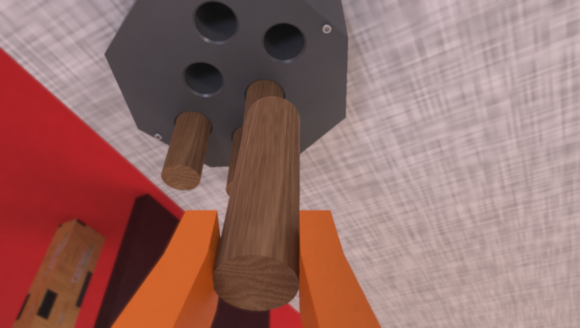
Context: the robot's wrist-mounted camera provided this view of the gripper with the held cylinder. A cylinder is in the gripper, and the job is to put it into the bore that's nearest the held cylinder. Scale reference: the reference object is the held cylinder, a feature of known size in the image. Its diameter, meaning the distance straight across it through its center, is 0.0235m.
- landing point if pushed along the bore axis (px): (277,32)
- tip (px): (273,120)

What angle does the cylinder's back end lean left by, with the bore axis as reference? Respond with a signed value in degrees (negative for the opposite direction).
1.7

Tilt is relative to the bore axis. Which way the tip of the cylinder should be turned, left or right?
It should be turned to the left.

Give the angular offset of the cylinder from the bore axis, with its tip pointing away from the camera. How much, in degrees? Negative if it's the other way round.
10.3

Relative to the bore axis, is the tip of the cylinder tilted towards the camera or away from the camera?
away
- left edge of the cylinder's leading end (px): (246,119)

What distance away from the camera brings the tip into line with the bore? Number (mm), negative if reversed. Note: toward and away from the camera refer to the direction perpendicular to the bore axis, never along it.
7.0

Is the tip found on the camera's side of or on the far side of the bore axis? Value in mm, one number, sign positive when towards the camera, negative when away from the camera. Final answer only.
7.0
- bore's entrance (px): (283,43)
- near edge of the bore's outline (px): (284,24)
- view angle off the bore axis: 30.4 degrees
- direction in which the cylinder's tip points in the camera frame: [0.02, -0.59, 0.81]
